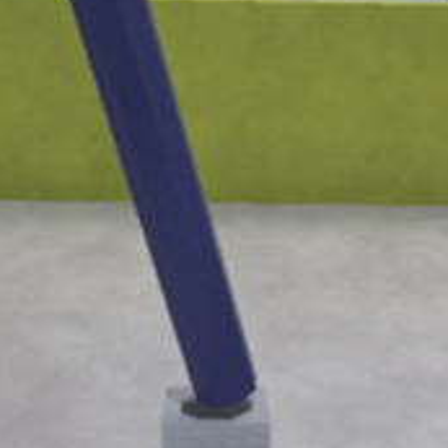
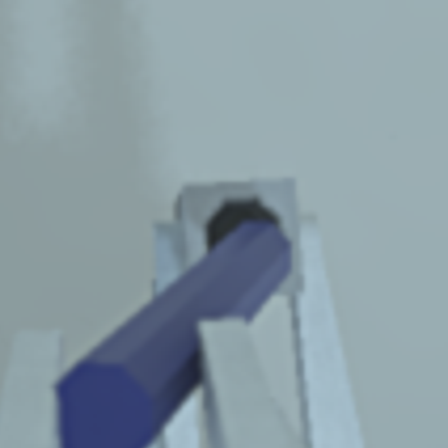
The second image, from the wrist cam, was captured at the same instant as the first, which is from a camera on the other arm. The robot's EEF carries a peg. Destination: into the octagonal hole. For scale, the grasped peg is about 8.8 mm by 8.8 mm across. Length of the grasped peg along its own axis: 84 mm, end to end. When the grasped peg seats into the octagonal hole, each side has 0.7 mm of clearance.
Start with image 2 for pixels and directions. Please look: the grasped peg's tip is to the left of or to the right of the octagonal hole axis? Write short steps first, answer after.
Tip at (259, 255), octagonal hole at (243, 238)
Gap along the axis ≈ 3.1 mm
Pushed straight in, it lands at (257, 256)
Its miss has a component of 13.7 px to the right
Scale that way ≈ 7.43 px/mm
Offset = 13.7 / 7.43 = 1.8 mm
Answer: right

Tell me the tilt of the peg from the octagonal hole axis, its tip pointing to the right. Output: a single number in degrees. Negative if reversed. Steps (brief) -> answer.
Tip at (259, 255)
50 mm back along its center line: (183, 332)
If it were straight, that would be at (298, 238)
The difference has a component of 115.3 px to the left
At about 9.84 px/mm, that's 115.3 / 9.84 = 11.7 mm
Its rear end leans asin(11.7 / 50) = 14° that way, so its tip points to the right
Answer: 14

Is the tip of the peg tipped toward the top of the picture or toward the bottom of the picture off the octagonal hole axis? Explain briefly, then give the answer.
Tip at (259, 255)
50 mm back along its center line: (183, 332)
If it were straight, that would be at (298, 238)
The difference has a component of 93.3 px toward the bottom of the picture
At about 10.09 px/mm, that's 93.3 / 10.09 = 9.2 mm
Its rear end leans asin(9.2 / 50) = 11° that way, so its tip points toward the top of the picture
Answer: up

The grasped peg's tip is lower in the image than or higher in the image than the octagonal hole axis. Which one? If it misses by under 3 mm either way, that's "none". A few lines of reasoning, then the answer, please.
Tip at (259, 255), octagonal hole at (243, 238)
Gap along the axis ≈ 3.1 mm
Pushed straight in, it lands at (257, 256)
Its miss has a component of 17.8 px toward the bottom of the picture
Scale that way ≈ 7.58 px/mm
Offset = 17.8 / 7.58 = 2.3 mm
Answer: none
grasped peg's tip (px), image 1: (227, 390)
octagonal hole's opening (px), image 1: (215, 404)
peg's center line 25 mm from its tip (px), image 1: (179, 233)
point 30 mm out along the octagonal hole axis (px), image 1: (212, 202)
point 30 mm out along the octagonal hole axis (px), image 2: (261, 226)
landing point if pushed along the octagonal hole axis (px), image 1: (227, 410)
